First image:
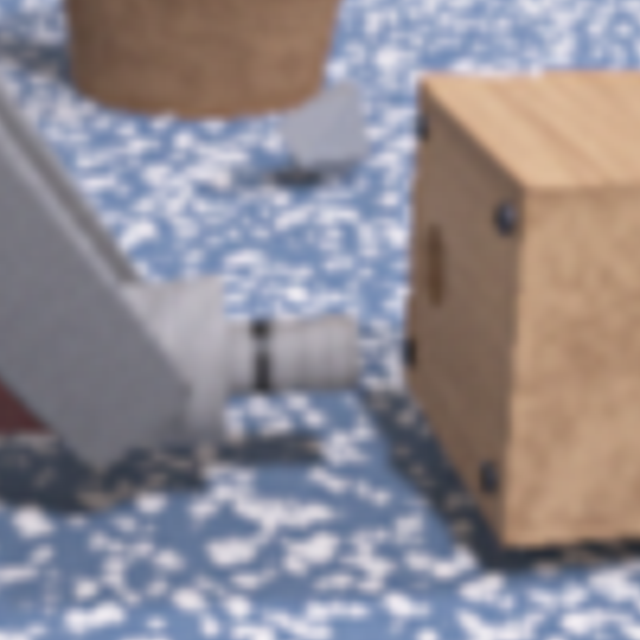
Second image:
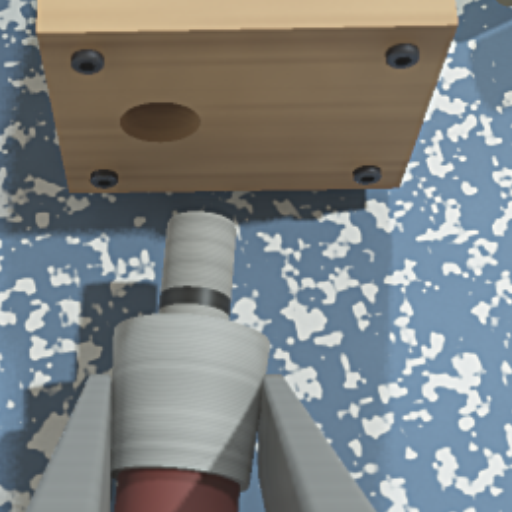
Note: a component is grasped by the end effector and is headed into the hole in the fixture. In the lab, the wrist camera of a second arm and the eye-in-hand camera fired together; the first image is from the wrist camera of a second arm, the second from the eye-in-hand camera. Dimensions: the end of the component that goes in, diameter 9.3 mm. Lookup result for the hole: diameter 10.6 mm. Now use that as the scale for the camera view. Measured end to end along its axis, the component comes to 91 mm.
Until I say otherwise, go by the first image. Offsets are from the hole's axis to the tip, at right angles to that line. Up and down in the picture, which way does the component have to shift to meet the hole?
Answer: Up

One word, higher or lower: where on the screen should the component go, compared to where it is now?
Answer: higher

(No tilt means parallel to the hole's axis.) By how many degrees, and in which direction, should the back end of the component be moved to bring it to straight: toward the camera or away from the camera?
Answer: 6.2°, toward the camera

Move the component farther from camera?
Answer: Yes
